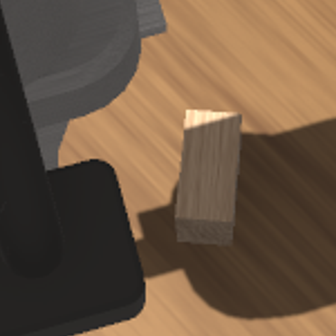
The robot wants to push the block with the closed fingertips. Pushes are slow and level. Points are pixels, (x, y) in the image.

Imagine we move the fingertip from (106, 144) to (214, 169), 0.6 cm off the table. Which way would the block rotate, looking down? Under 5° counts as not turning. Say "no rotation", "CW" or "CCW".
CW
